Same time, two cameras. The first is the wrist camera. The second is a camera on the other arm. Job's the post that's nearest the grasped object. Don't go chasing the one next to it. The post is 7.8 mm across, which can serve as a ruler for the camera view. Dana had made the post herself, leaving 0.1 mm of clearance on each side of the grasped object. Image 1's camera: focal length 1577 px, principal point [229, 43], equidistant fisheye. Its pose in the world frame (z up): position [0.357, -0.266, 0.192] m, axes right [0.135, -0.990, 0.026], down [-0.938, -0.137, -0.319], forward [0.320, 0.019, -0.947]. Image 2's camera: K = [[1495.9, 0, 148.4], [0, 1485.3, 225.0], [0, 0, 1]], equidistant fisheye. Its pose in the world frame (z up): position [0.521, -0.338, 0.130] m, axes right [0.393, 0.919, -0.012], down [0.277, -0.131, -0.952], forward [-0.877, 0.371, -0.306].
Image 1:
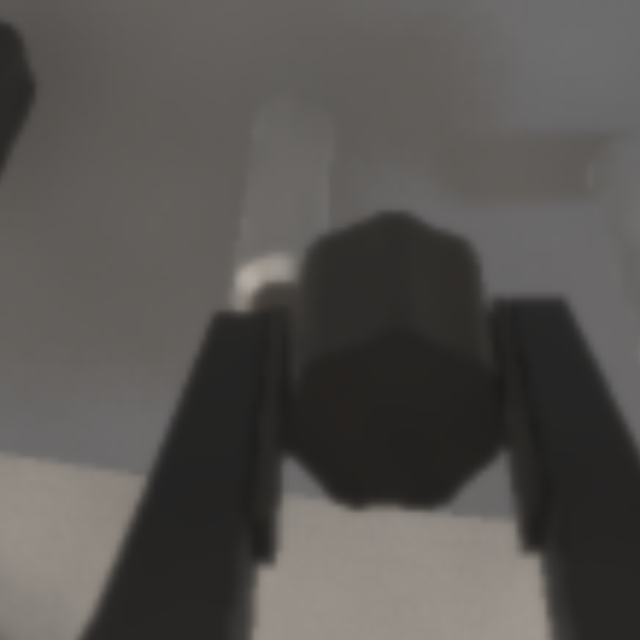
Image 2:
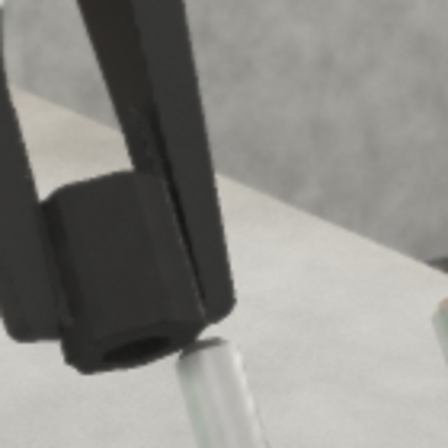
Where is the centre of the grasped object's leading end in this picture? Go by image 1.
[389, 297]
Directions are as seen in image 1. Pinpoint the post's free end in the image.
[278, 305]
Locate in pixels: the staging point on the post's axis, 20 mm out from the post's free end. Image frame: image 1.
[267, 448]
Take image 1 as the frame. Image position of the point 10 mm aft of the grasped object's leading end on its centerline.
[392, 363]
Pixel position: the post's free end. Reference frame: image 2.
[203, 344]
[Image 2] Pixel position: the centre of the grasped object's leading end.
[137, 349]
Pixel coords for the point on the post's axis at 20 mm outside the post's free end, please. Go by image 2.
[157, 188]
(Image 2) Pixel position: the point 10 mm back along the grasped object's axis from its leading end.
[114, 267]
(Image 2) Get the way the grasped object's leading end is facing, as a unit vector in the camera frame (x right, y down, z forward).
[0.26, 0.91, -0.33]
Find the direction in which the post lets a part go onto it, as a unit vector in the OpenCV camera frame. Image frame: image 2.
[0.26, 0.91, -0.33]
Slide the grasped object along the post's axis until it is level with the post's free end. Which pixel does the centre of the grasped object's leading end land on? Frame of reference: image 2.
[137, 351]
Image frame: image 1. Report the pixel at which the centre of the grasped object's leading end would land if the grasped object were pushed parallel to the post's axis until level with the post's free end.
[389, 296]
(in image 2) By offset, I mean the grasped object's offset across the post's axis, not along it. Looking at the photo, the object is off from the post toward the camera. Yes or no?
Yes
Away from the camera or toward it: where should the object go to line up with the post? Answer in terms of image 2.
Away from it
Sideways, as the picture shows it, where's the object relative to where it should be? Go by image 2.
Too far left
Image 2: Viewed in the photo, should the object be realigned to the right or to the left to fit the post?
Right
